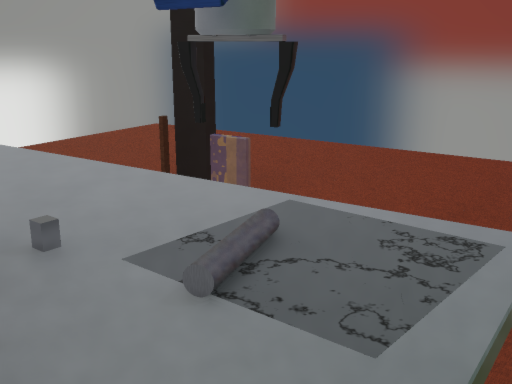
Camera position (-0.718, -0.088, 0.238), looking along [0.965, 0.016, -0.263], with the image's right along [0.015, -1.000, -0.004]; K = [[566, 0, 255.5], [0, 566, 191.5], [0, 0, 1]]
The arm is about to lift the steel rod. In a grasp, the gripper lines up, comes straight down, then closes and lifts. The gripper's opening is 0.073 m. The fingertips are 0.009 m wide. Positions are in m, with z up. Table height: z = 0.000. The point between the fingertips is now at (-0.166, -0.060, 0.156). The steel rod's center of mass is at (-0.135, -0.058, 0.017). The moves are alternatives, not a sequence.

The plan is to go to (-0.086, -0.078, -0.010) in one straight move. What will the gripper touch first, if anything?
The table

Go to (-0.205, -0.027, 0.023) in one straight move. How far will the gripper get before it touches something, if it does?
All the way

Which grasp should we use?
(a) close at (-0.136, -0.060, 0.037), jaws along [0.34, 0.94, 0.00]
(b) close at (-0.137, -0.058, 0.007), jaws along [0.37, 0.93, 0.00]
(b)
